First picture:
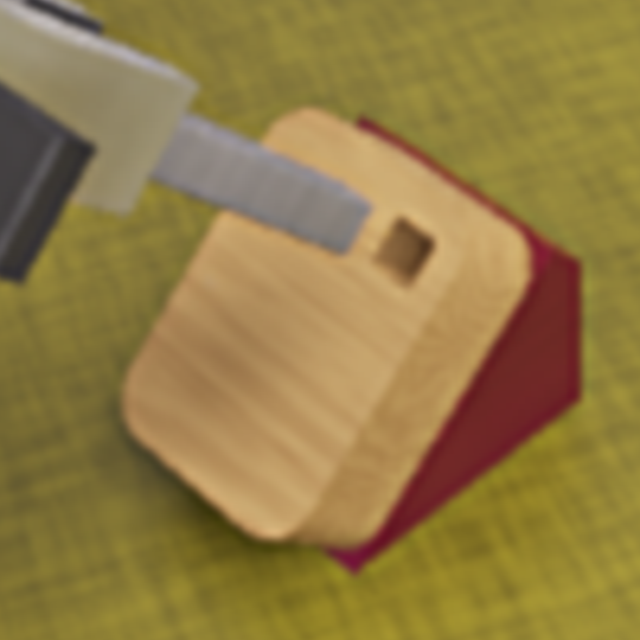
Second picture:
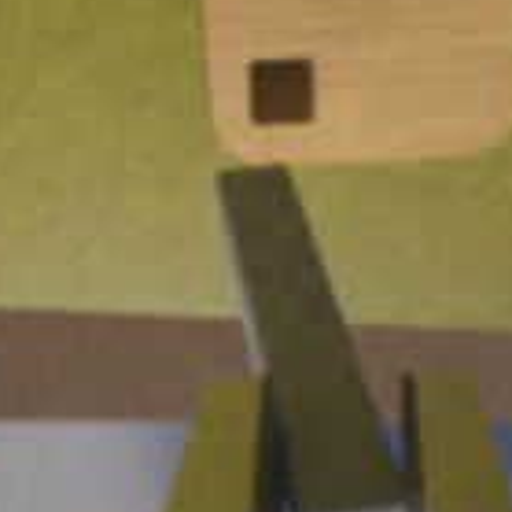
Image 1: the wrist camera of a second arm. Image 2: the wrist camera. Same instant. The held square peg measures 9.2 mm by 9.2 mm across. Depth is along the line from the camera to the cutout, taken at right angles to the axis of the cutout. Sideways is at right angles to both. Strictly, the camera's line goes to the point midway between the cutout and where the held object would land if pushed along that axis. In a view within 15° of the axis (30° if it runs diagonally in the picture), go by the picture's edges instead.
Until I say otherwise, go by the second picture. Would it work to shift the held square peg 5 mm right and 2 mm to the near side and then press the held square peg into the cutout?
Not yet. Swing the held square peg's rear end 6° left, pivoting on its tip. Then make that move, and guide it straight in.
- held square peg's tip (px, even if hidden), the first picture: (342, 219)
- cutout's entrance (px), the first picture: (402, 253)
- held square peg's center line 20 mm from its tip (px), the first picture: (254, 182)
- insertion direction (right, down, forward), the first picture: [0.48, 0.12, 0.87]
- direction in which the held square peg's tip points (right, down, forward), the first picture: [0.55, 0.17, 0.82]
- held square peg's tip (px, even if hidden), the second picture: (254, 198)
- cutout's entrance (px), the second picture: (282, 92)
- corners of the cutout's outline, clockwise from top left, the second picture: (247, 60), (315, 56), (316, 122), (251, 126)
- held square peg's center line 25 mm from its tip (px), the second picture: (285, 305)
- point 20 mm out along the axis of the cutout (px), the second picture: (291, 154)
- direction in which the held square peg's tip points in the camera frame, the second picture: [-0.17, -0.65, 0.74]
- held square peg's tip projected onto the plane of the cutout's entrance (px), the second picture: (247, 112)
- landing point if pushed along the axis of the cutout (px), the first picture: (434, 255)
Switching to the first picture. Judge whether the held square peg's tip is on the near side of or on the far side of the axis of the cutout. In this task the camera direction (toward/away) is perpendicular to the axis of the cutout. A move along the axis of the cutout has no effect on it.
near side
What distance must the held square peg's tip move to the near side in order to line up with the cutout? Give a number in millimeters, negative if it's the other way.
-6
